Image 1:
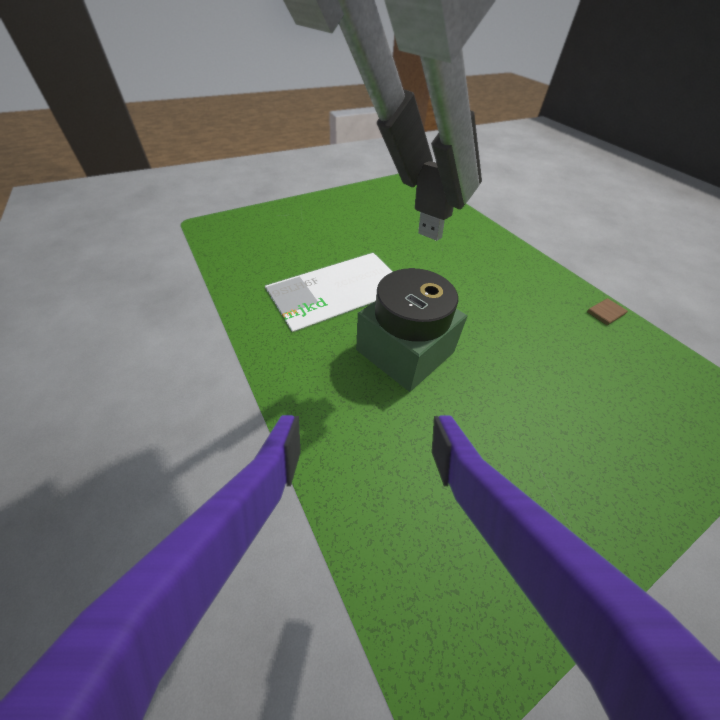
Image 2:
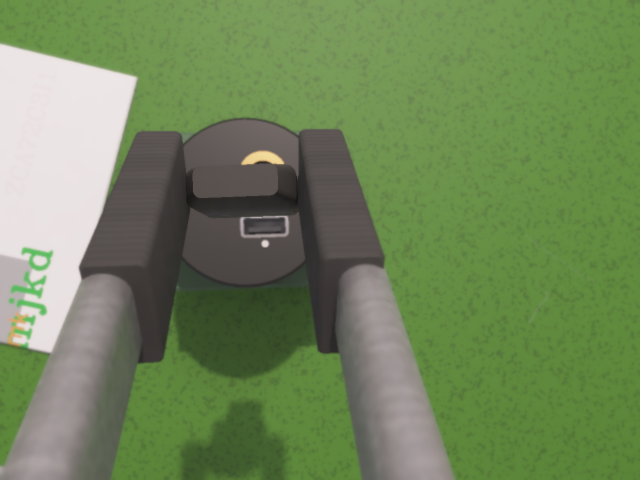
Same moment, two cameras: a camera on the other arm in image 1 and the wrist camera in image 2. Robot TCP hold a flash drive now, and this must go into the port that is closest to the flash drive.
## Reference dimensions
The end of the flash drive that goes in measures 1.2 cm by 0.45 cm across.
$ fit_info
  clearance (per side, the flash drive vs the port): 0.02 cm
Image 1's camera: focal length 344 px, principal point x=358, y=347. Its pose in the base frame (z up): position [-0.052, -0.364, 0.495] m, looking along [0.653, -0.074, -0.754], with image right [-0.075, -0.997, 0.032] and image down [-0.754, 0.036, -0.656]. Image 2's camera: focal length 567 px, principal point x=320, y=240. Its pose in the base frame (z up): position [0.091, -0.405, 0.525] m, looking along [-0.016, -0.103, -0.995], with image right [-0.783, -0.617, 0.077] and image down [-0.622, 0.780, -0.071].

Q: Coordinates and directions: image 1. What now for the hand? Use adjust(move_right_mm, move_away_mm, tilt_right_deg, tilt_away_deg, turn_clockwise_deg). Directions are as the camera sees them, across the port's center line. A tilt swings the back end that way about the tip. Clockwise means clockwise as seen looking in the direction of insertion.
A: adjust(0.1, -0.1, 4, -3, 0)
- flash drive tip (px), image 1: x=429, y=235
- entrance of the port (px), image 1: x=416, y=301
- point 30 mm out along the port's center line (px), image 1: x=425, y=259
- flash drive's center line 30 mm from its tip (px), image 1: x=437, y=173
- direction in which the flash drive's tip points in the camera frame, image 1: [0.03, 0.70, 0.71]
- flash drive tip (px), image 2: x=259, y=206
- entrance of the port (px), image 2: x=264, y=226
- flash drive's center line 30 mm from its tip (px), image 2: x=238, y=183
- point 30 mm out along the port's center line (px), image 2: x=262, y=214
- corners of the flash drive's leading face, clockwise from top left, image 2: x=232, y=197, x=286, y=195, x=287, y=215, x=232, y=218
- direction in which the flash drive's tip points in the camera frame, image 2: [0.01, 0.07, 1.00]
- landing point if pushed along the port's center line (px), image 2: x=264, y=225
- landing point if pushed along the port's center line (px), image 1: x=416, y=301

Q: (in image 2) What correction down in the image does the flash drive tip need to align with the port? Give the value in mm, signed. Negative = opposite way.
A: 0
